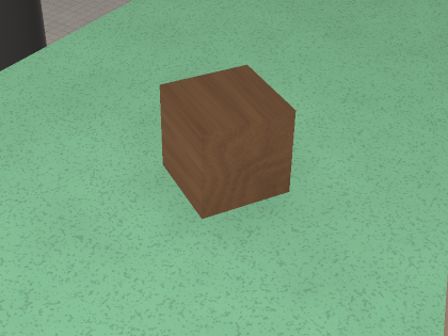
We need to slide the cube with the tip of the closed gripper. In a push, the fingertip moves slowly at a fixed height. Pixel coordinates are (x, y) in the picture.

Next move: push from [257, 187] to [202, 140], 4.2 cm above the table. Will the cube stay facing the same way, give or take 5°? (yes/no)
no
